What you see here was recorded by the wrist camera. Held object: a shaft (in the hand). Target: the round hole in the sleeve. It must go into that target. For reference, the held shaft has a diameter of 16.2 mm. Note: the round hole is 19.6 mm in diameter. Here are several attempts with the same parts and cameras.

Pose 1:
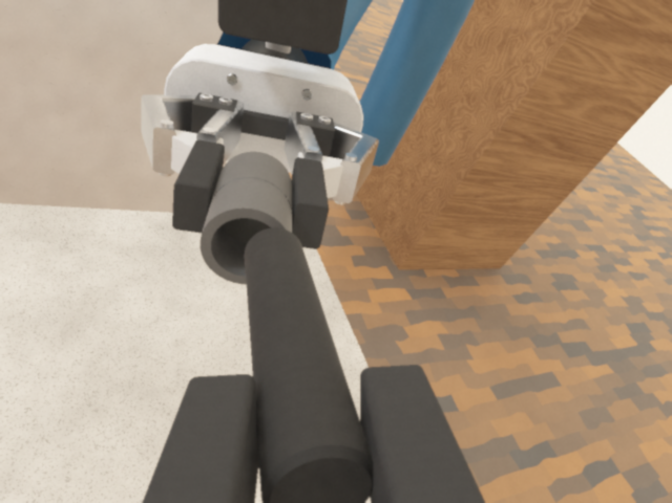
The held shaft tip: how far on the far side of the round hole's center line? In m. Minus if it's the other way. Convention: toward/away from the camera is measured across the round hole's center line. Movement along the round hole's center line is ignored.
-0.001

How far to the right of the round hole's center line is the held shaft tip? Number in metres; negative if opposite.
0.008

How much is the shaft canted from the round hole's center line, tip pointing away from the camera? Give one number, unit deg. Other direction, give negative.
8

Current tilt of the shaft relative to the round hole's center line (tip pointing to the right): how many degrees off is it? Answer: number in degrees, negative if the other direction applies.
-6

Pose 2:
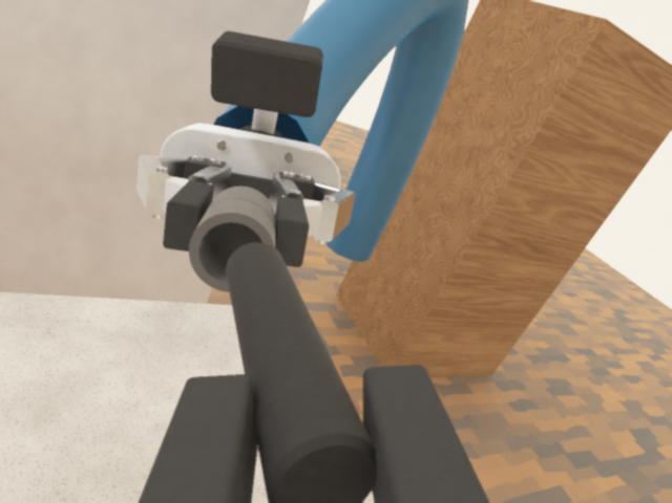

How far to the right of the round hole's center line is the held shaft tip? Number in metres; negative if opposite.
0.007

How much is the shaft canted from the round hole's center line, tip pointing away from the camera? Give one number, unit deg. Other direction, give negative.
-1

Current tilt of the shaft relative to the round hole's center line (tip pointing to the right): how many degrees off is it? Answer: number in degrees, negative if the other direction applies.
-10

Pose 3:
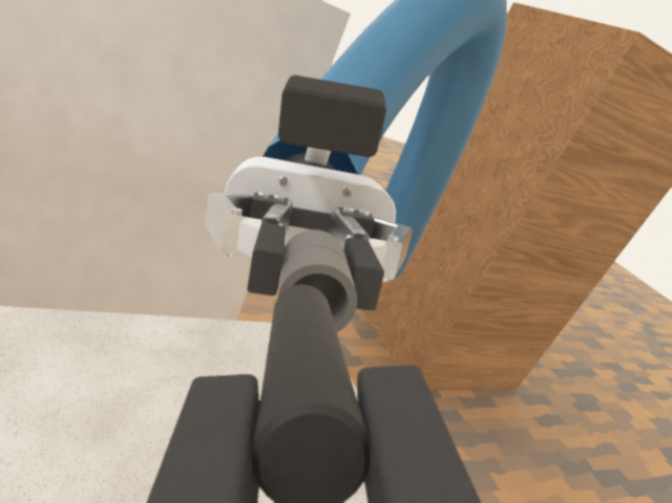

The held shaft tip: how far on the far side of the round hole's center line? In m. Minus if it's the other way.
-0.003

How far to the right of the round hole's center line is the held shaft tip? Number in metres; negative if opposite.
-0.005

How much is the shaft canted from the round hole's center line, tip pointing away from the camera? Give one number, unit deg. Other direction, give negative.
9

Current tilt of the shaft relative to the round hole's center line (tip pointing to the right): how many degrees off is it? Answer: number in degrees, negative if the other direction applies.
-1

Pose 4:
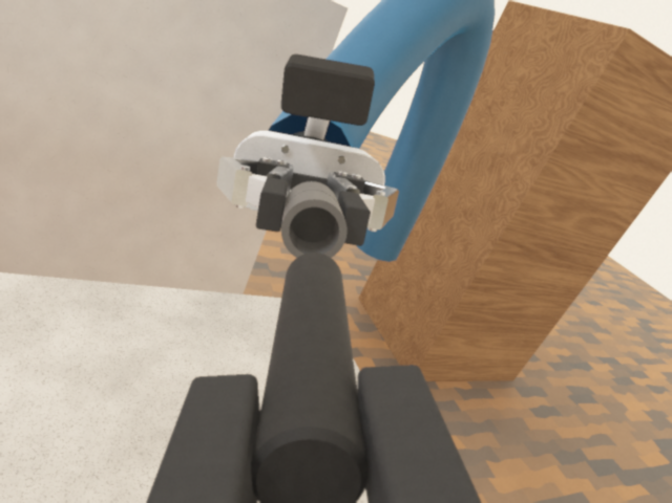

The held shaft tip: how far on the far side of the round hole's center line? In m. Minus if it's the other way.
0.000

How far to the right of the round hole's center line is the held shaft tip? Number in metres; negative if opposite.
-0.002

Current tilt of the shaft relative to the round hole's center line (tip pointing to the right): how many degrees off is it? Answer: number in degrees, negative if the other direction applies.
2

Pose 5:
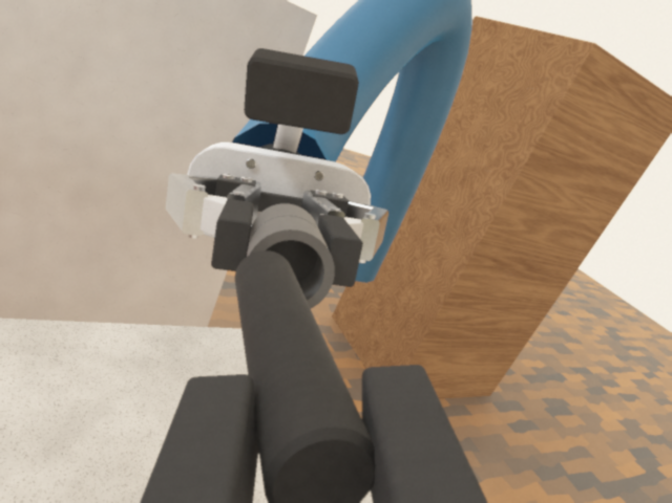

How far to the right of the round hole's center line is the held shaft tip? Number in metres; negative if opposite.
-0.008

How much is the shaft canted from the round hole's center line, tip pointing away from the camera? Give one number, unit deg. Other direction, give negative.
-3

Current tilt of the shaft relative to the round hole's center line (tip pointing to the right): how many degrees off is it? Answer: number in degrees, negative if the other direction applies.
-6

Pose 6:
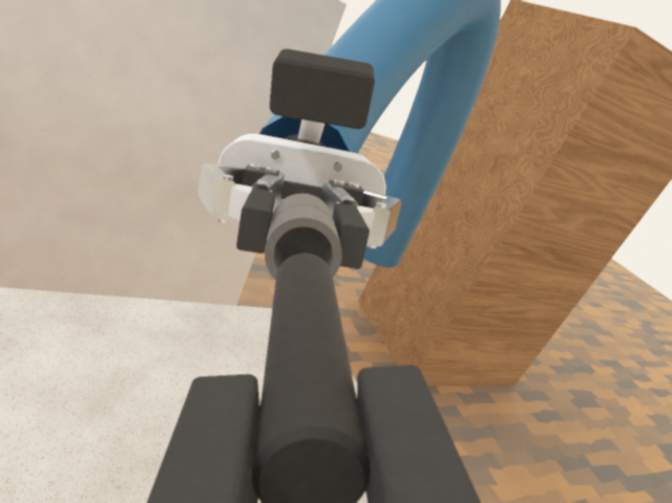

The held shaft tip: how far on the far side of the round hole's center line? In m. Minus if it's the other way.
0.000

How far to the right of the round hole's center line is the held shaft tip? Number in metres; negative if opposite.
0.000

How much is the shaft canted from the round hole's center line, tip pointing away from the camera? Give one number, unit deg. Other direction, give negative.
0

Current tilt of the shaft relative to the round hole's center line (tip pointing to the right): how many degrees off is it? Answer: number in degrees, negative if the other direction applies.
0

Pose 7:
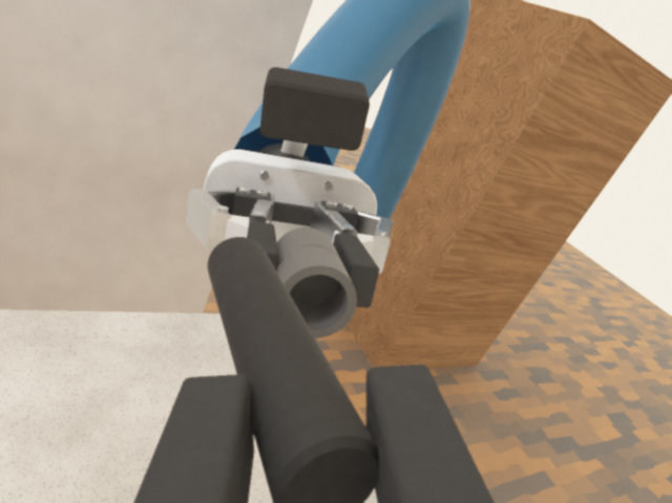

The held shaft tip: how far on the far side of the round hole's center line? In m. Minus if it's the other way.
-0.022

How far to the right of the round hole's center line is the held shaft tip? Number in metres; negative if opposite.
-0.022

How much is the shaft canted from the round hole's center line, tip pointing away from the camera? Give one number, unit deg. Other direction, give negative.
-5

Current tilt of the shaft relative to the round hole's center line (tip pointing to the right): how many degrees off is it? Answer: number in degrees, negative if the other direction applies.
-11

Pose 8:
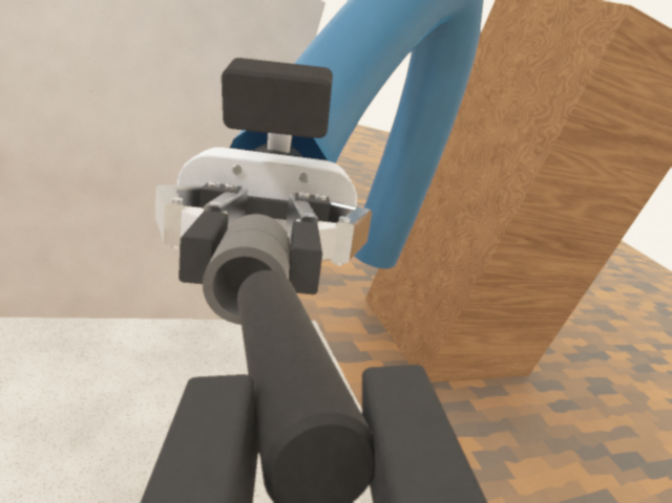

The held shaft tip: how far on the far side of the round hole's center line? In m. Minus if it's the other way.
-0.002

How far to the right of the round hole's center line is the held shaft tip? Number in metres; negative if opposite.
0.006

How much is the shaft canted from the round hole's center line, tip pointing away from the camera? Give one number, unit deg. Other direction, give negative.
7

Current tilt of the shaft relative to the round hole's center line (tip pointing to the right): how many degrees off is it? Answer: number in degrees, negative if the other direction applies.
-8
